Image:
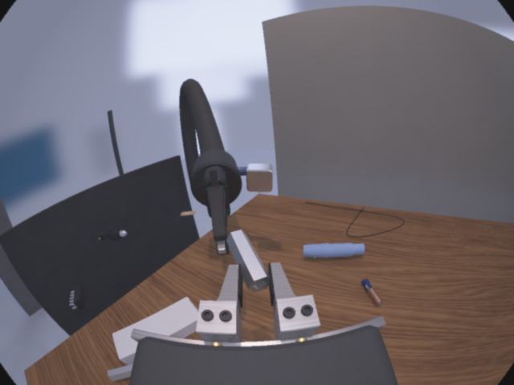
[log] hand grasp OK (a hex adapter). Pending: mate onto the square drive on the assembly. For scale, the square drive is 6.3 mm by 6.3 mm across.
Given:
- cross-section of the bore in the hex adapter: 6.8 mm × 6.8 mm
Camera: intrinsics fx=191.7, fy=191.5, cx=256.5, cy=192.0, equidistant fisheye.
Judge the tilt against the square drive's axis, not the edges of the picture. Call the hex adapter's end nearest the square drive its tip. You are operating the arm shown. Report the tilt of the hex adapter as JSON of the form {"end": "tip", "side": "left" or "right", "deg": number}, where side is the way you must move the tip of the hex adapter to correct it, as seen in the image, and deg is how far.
{"end": "tip", "side": "right", "deg": 10}

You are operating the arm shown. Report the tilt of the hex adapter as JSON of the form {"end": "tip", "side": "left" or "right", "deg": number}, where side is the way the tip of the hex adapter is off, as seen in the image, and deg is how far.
{"end": "tip", "side": "left", "deg": 10}

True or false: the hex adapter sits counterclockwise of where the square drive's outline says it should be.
True.

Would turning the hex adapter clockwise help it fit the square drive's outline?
Yes.

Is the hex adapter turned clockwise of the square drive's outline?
No.

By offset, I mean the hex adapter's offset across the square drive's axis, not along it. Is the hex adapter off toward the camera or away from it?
toward

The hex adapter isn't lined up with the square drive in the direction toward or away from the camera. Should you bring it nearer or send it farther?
Farther

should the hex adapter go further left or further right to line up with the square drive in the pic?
further left

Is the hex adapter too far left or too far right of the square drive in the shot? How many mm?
Right, 12.7 mm

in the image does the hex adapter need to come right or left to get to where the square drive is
left
